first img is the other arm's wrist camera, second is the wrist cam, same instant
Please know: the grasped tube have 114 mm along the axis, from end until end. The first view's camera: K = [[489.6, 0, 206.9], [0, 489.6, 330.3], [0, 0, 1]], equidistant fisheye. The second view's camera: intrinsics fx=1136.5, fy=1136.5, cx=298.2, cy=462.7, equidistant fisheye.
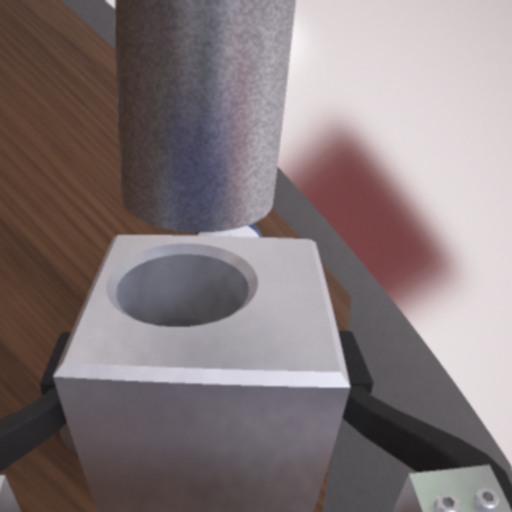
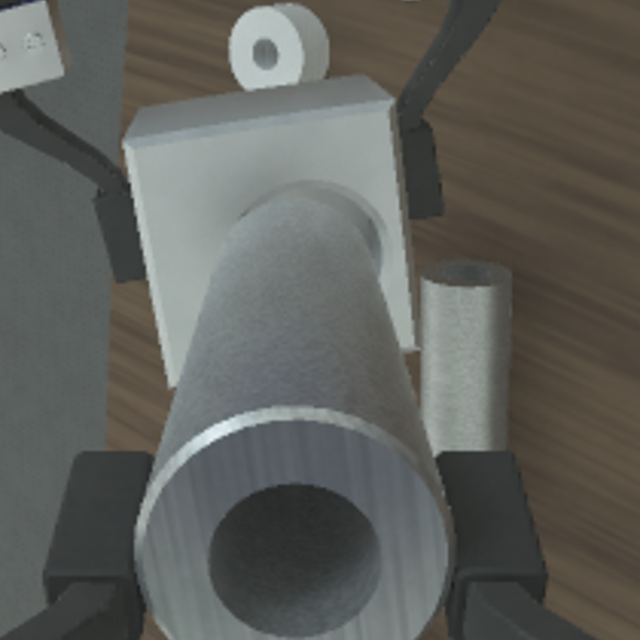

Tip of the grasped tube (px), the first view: (197, 193)
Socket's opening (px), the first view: (181, 279)
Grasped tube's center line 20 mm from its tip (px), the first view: (201, 95)
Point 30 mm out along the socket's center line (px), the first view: (176, 152)
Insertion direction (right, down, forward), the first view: [0.01, 0.78, 0.63]
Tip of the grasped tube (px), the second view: (294, 277)
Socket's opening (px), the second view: (310, 261)
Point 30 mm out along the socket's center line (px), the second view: (323, 305)
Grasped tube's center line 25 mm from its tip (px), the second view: (294, 311)
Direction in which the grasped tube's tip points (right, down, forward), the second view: [0.00, -0.38, 0.92]
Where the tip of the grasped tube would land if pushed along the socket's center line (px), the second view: (287, 246)
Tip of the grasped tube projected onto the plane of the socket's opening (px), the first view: (199, 289)
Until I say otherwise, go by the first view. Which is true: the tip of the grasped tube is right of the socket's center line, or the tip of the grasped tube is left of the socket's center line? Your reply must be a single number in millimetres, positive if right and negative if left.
3.8
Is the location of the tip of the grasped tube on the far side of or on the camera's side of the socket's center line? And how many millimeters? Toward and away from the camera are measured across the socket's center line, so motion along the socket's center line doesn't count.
4.3 mm to the camera's side
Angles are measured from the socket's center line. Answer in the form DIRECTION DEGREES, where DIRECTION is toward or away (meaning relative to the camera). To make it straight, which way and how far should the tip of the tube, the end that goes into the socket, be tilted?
toward 4
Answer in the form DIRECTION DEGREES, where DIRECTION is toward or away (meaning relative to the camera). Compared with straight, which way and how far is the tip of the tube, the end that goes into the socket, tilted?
away 4
